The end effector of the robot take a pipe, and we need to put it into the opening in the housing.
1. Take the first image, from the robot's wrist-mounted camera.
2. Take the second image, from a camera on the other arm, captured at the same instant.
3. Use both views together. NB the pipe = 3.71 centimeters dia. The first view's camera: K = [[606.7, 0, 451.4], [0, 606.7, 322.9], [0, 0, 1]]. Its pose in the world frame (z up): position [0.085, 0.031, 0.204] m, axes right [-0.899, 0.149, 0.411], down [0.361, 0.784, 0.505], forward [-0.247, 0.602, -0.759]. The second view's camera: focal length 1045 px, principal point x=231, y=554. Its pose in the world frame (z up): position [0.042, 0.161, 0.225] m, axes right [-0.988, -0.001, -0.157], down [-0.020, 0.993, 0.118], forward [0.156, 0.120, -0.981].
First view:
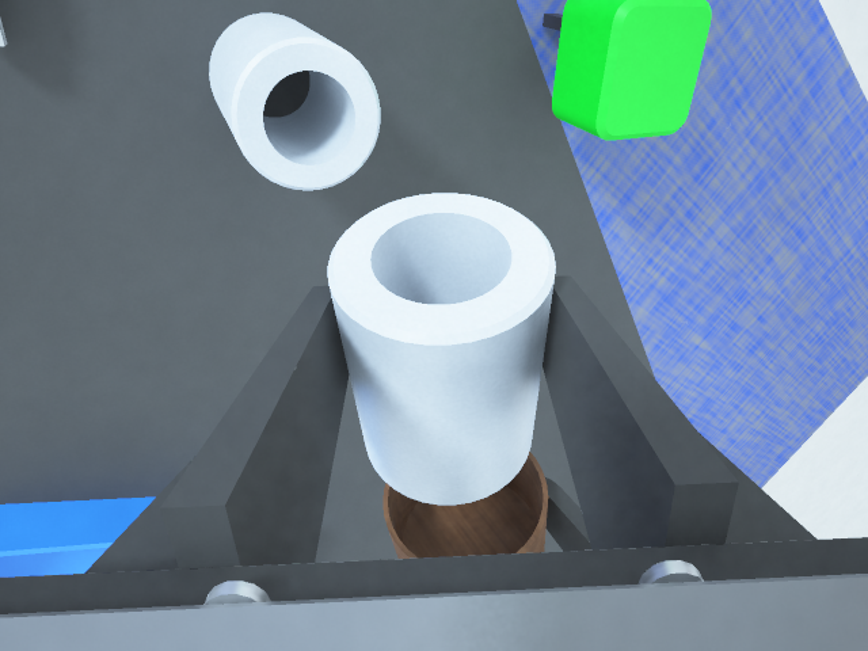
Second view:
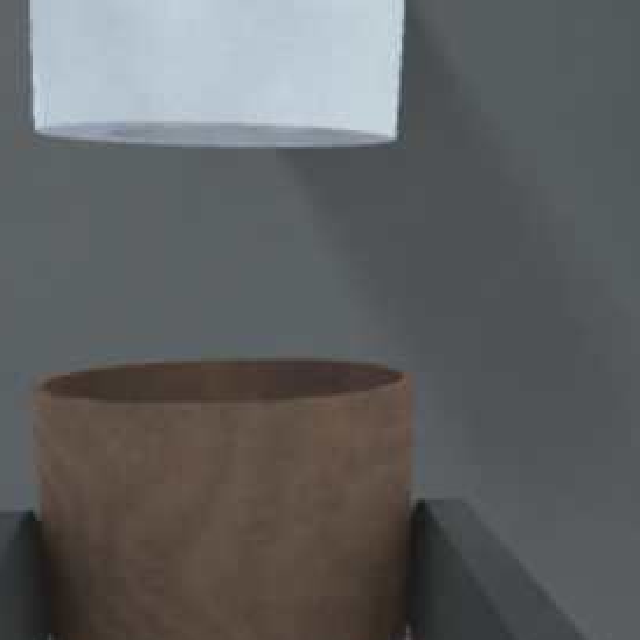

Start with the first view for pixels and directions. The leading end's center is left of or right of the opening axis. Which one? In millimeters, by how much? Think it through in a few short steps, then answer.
Leading end at x=448, y=427, opening at x=464, y=493
Gap along the axis ≈ 24.7 mm
Pushed straight in, it lands at x=456, y=482
Its miss has a component of 6.8 px left
Scale that way ≈ 4.01 px/mm
Offset = 6.8 / 4.01 = 1.7 mm
Answer: 1.7 mm left
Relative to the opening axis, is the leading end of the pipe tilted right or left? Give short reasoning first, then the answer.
Leading end at x=448, y=427
30 mm back along its center line: x=444, y=336
If it were straight, that would be at x=435, y=336
The difference has a component of 9.4 px right
At about 5.37 px/mm, that's 9.4 / 5.37 = 1.8 mm
Its rear end leans asin(1.8 / 30) = 3° that way, so its leading end points left
Answer: Left
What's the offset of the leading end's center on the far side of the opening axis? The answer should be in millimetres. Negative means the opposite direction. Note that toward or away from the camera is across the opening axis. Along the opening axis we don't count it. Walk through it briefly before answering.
The first view: leading end at x=448, y=427, opening at x=464, y=493
The second view: leading end at x=215, y=136, opening at x=222, y=377
Let g be the gap along the axis, d the offset away from the first view's camera, and s the offset to the right in the first view
s ≈ -1.7 mm
In the first view it looks 14.4 mm out along the axis: 0.47 g + 0.88 d + 0.01 s = 14.4
In the second view it looks 24.9 mm out along the axis: 0.99 g + 0.1 d - 0.06 s = 24.9
Solving: g = 24.7 mm, d = 3.2 mm
Answer: 3.2
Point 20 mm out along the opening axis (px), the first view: x=459, y=450
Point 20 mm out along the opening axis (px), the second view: x=216, y=181
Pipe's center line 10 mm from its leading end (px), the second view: x=217, y=30
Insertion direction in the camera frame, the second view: [0.03, 0.96, 0.28]
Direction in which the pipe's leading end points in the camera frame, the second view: [-0.02, 0.95, 0.32]
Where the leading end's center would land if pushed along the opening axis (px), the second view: x=222, y=373
